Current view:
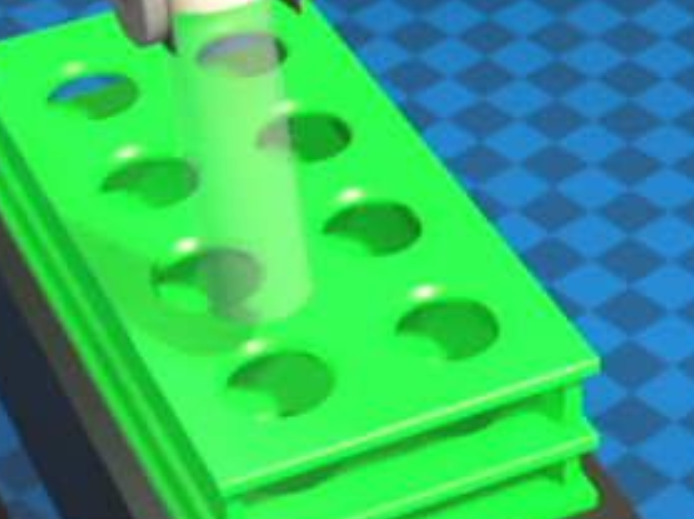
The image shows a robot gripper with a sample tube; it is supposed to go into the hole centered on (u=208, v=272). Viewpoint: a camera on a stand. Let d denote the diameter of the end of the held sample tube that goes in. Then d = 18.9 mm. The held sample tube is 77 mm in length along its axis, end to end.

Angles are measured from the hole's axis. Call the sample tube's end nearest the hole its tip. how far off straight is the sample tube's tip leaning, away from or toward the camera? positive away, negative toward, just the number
-9°
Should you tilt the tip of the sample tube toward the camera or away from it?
away
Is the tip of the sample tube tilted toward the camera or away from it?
toward
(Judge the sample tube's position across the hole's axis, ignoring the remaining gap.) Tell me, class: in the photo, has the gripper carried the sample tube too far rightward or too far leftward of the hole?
It has carried it too far rightward.
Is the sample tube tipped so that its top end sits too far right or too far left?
left
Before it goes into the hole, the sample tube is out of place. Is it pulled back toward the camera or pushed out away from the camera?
Pulled back
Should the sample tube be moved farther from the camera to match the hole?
Yes
